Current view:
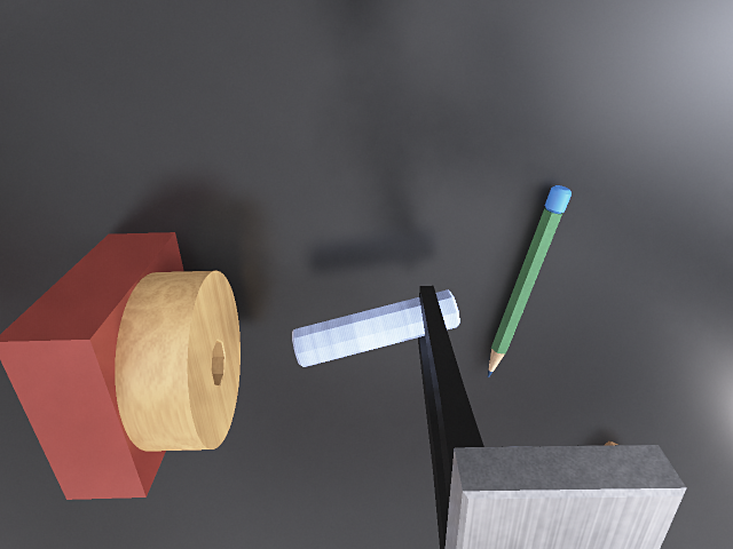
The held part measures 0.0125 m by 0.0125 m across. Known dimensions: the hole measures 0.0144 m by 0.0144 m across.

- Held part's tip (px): [296, 349]
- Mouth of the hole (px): [218, 363]
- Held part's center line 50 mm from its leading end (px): [438, 312]
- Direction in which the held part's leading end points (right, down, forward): [-0.97, 0.25, -0.03]
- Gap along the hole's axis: 26 mm
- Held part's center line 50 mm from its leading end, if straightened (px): [444, 345]
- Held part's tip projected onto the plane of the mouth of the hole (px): [220, 351]

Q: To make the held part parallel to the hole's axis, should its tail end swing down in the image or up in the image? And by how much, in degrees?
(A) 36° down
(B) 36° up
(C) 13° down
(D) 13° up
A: C

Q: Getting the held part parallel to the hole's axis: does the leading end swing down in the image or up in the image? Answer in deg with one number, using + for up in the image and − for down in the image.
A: 13

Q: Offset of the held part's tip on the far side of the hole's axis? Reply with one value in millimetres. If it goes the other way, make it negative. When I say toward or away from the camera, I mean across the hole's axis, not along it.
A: 2
